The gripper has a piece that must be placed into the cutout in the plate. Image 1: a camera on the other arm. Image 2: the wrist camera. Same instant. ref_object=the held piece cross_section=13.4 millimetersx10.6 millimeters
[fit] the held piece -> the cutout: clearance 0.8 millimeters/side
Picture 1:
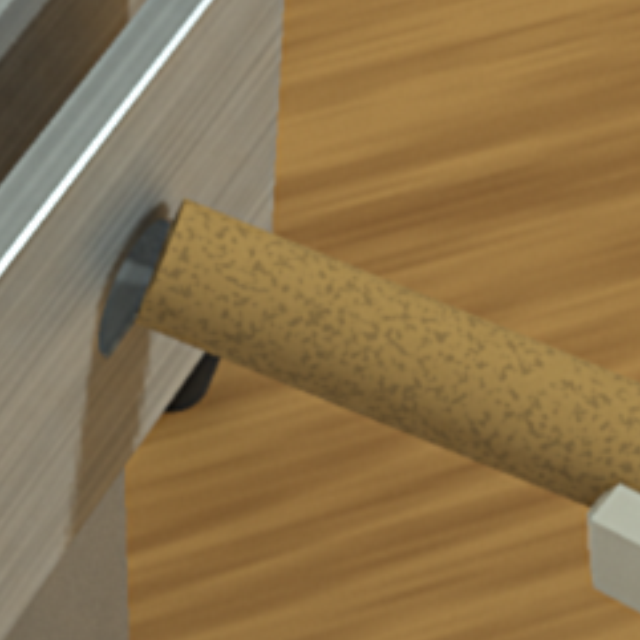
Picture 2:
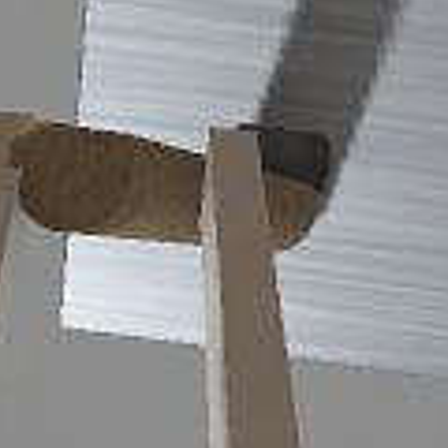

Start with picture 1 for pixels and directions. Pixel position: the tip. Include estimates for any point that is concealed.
(159, 260)

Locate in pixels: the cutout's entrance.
(138, 288)

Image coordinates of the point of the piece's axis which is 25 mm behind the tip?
(392, 354)

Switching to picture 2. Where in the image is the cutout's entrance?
(278, 161)

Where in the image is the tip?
(271, 206)

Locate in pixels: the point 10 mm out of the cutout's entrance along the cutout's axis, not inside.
(273, 177)

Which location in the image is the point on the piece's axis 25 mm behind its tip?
(219, 195)

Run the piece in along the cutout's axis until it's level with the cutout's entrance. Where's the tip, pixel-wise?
(273, 202)

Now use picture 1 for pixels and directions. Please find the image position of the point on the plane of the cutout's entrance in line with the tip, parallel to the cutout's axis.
(138, 250)

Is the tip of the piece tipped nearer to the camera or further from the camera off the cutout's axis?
nearer

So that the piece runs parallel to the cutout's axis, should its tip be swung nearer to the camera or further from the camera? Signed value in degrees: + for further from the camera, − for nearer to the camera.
21

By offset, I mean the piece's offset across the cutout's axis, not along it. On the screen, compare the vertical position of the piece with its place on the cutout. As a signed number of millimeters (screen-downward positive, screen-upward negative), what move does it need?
+3 mm

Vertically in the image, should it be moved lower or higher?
Lower

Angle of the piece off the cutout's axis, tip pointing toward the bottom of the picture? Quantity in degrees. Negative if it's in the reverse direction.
3

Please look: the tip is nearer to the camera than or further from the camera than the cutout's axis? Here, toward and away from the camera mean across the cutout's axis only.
nearer

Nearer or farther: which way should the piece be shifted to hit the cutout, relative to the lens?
Farther
